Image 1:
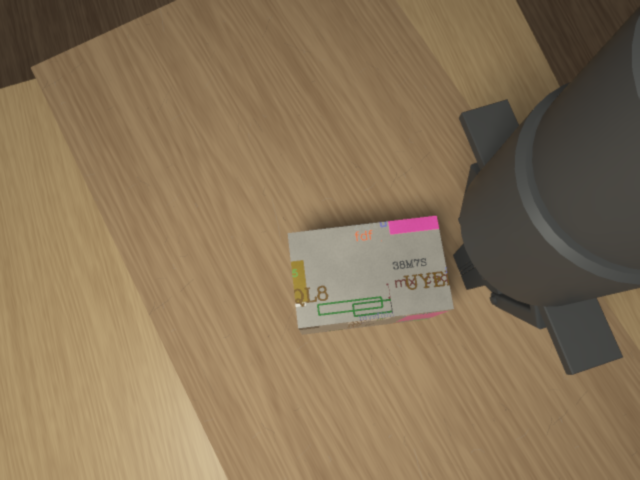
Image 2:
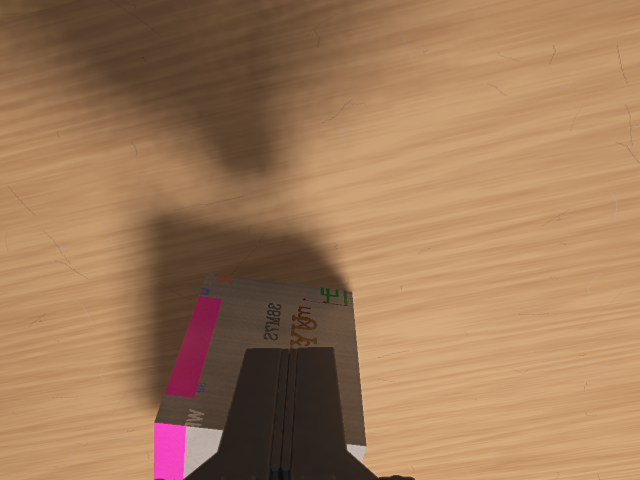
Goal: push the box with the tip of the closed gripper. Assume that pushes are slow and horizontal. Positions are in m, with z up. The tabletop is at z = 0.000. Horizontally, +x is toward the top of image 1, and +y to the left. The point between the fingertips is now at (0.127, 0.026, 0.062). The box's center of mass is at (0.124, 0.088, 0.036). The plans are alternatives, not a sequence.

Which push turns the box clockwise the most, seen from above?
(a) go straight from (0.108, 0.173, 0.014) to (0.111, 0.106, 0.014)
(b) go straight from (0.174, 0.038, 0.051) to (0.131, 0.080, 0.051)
(b)

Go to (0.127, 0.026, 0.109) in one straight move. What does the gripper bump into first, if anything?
Nothing

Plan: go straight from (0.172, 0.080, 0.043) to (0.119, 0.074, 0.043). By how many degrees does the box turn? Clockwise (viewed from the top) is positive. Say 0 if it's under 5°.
39
